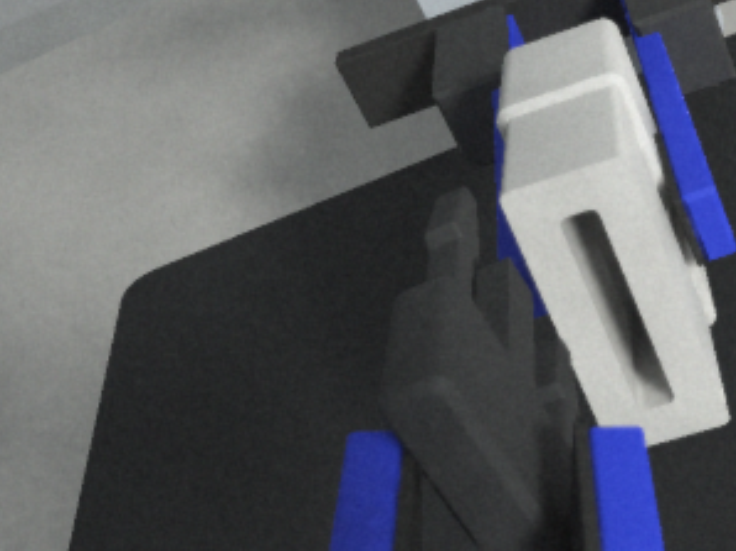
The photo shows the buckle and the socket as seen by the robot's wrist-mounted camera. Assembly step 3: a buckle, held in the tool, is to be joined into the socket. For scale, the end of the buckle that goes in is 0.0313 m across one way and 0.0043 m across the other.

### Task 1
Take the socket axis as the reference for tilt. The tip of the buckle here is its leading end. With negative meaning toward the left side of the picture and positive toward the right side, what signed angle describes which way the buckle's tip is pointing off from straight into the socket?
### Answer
-2°

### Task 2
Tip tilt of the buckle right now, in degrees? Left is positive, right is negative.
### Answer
+2°

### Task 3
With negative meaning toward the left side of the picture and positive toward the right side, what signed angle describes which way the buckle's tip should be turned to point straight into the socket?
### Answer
+2°

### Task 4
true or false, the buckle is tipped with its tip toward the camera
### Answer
true

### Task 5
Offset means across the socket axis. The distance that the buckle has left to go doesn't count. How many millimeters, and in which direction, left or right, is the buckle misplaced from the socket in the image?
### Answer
14.4 mm, left

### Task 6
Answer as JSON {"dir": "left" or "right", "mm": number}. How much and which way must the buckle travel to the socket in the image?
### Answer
{"dir": "right", "mm": 14.4}

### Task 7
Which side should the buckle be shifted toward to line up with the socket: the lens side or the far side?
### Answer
the far side

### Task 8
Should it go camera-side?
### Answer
No.

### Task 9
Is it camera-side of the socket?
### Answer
Yes.

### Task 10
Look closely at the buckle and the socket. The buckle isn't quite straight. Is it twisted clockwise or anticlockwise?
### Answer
anticlockwise
